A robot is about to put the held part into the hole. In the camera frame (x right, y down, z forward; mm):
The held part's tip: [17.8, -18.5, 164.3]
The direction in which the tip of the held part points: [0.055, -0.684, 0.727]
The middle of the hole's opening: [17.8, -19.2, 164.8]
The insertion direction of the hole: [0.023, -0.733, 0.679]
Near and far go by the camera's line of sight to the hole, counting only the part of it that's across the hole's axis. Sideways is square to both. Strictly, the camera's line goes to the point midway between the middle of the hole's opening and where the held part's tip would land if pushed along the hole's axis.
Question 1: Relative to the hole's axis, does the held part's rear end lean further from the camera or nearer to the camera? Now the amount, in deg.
nearer, 4°
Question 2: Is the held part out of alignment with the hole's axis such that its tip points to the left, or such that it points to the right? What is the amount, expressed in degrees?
right, 1°
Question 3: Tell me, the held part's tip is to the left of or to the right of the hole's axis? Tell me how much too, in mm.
0.0 mm
